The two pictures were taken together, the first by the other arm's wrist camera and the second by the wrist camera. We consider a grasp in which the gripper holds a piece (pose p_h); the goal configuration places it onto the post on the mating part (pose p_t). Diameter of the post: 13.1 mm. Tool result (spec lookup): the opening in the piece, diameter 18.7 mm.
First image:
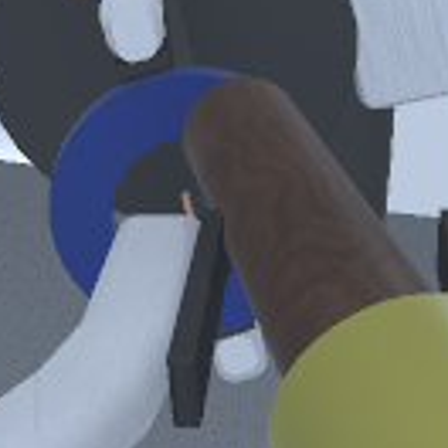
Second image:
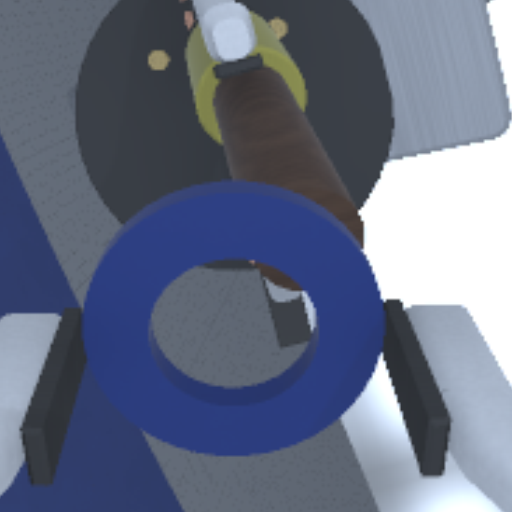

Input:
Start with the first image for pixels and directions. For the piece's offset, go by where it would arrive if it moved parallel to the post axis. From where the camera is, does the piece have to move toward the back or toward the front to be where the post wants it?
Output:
front
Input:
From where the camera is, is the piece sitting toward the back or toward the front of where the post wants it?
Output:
back
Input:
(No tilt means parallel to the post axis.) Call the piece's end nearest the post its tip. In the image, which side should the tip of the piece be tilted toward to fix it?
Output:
Right
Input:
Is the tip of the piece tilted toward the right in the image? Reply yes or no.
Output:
no
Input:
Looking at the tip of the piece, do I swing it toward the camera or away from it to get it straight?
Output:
Away
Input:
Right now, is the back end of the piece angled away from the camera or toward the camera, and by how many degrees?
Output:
Away from the camera, 6 degrees
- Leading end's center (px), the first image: (191, 213)
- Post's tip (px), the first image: (241, 132)
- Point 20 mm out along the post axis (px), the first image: (209, 74)
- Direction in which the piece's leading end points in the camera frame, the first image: [0.18, 0.28, -0.94]
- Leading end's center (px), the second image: (233, 318)
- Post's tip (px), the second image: (308, 241)
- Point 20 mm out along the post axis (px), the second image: (349, 344)
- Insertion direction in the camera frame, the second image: [-0.09, -0.41, 0.91]
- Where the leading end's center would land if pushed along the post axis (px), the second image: (231, 307)
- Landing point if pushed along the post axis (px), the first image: (194, 222)
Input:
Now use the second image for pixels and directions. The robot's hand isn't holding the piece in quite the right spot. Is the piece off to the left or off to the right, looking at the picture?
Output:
It's off to the left.
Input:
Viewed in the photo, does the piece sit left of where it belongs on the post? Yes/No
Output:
Yes
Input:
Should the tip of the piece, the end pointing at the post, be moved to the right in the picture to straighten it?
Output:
No
